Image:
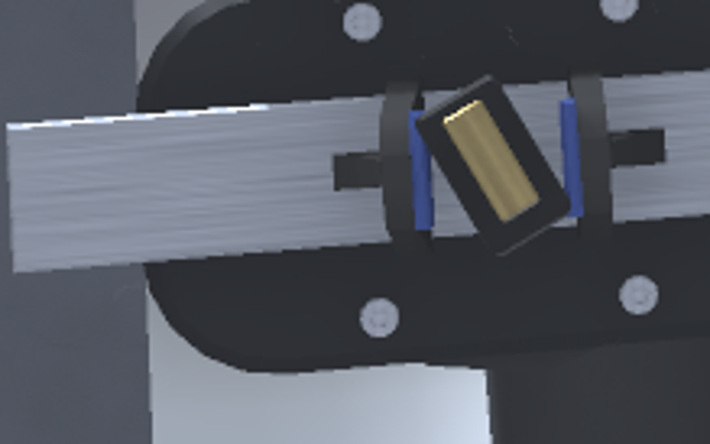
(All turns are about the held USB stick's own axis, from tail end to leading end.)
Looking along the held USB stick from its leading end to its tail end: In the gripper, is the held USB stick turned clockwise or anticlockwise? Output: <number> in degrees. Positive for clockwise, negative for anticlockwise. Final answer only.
-27
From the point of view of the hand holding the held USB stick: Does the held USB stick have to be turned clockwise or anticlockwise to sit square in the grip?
anticlockwise
